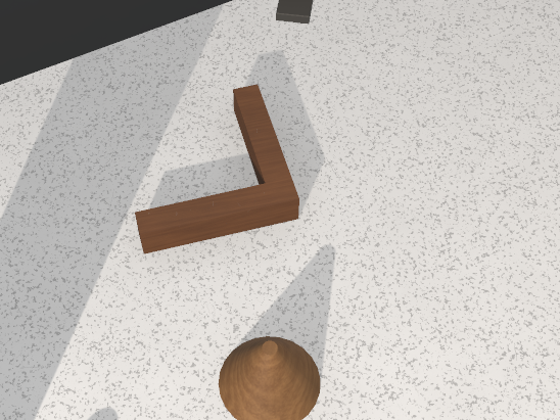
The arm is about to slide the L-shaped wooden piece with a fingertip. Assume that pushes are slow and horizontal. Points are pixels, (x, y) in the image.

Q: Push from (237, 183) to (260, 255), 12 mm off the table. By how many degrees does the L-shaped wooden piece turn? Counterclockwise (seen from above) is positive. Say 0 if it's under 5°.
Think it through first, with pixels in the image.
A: In the image, it goes mostly down.
The center of mass is at (238, 181).
The push's line passes through the center of mass.
Pushing down, through the center of mass, slides it with almost no turn.
Answer: 0
